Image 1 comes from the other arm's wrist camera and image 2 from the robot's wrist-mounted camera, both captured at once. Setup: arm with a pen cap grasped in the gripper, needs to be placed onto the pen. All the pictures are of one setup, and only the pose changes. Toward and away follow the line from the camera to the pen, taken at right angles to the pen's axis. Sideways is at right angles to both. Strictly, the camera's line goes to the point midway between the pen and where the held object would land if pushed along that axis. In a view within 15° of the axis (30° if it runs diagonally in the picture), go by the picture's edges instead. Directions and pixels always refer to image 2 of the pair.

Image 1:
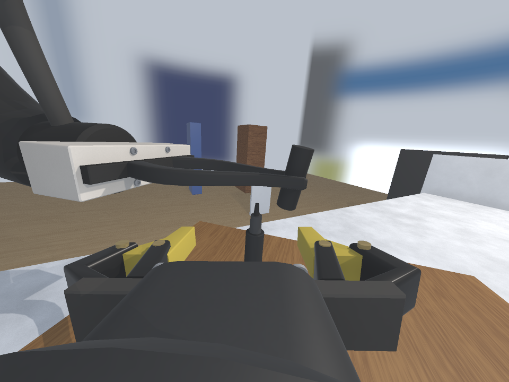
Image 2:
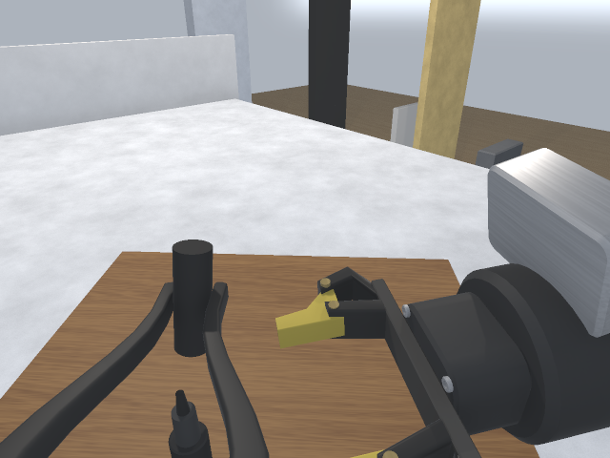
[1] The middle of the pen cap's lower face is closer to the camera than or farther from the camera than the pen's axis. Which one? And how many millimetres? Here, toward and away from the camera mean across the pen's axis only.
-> 19.7 mm farther
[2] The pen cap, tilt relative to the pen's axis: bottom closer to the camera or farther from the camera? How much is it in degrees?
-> 6° closer
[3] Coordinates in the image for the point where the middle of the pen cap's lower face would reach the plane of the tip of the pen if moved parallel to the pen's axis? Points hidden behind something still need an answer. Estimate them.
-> (193, 348)
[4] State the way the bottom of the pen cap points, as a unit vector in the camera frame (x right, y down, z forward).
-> [-0.09, 0.94, 0.33]

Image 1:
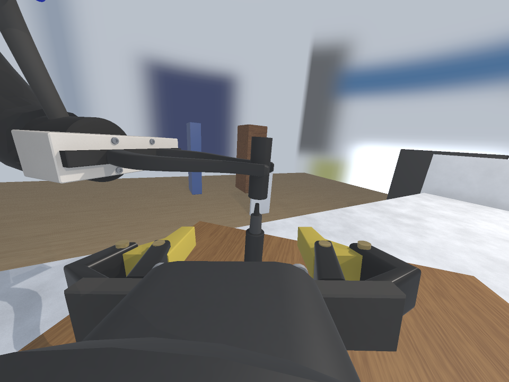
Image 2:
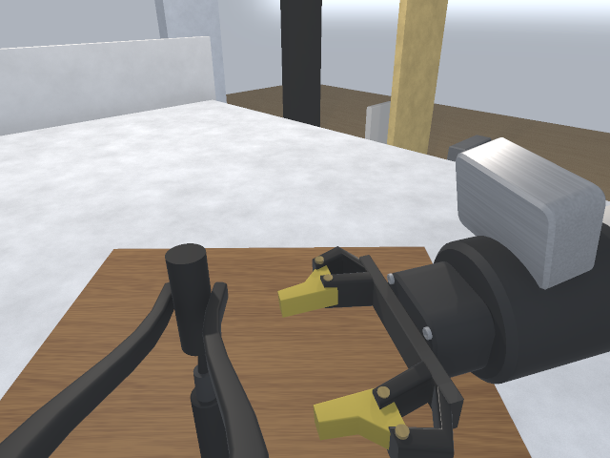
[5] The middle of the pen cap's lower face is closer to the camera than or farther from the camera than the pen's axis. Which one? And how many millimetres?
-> 0.0 mm
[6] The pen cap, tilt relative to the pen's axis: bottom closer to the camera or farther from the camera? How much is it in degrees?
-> 0°
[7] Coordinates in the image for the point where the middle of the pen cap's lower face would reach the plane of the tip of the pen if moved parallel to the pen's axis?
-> (201, 353)
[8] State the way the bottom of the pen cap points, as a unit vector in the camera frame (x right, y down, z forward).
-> [0.00, 0.88, 0.47]

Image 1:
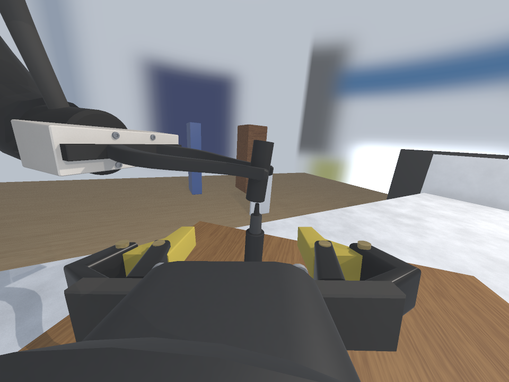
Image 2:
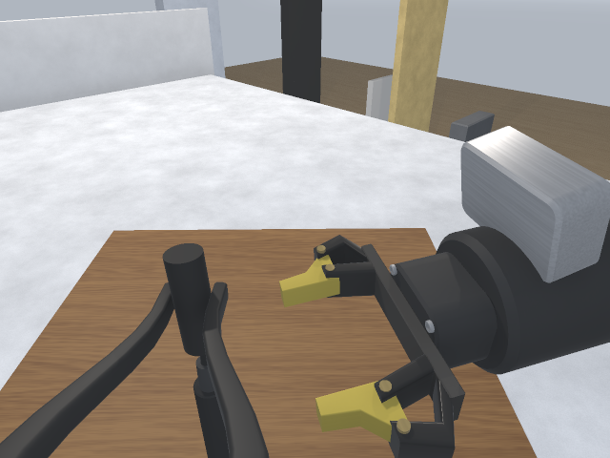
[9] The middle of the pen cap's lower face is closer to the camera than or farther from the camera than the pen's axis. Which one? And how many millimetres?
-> 1.7 mm closer
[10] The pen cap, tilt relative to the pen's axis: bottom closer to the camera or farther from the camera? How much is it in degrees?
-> 4° closer
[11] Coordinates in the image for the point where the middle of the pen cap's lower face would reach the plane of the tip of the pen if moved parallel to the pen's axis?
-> (202, 348)
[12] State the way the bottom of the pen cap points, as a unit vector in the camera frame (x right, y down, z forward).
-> [0.04, 0.89, 0.46]

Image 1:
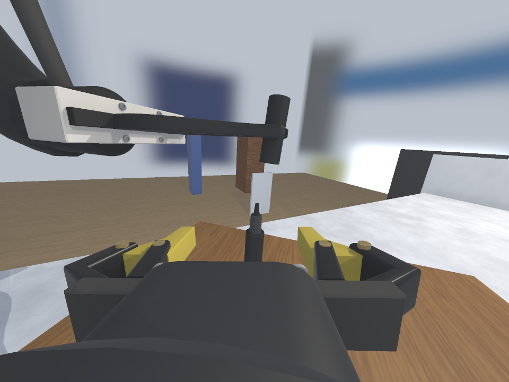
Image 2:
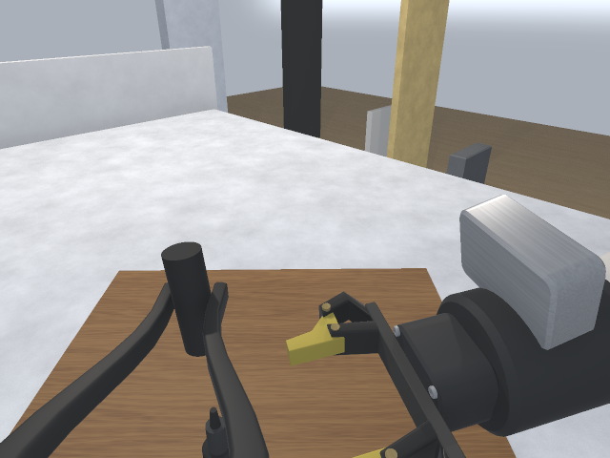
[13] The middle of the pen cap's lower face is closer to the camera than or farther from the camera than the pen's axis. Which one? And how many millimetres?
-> 6.2 mm farther
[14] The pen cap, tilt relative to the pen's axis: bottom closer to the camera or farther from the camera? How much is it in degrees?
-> 5° closer
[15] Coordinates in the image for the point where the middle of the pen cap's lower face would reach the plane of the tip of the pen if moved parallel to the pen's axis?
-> (211, 398)
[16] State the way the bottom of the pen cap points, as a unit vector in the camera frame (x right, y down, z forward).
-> [0.08, 0.91, 0.41]

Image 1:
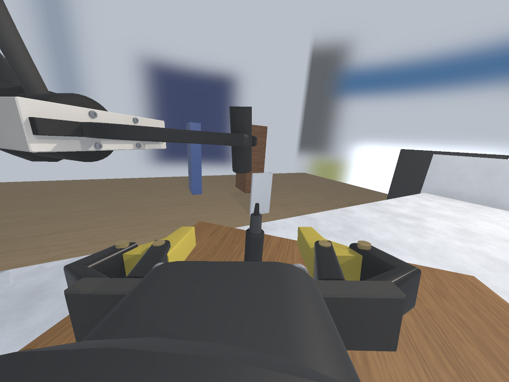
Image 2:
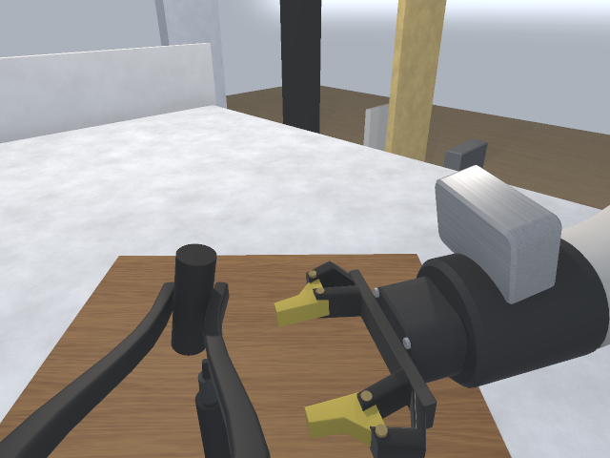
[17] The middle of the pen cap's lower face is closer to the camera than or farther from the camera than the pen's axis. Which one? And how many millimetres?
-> 12.4 mm closer
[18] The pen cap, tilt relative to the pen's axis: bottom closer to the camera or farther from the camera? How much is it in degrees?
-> 4° farther
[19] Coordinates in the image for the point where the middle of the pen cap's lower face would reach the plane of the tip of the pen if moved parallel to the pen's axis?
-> (196, 384)
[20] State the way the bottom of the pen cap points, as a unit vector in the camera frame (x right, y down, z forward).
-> [-0.19, 0.87, 0.46]
